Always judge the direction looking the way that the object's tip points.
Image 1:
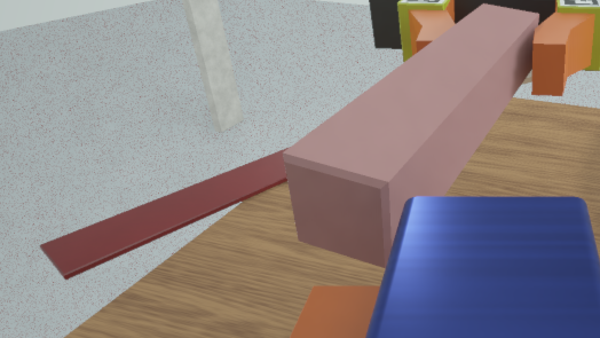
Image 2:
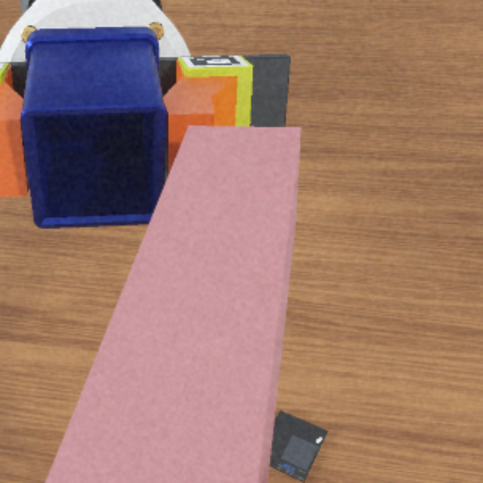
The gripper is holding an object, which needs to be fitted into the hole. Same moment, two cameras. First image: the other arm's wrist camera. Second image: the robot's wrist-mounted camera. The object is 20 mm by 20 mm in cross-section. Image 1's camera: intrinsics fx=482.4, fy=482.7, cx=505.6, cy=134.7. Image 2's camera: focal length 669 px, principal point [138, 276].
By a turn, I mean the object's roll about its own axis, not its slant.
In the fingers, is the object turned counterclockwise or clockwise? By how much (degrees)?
5° counterclockwise
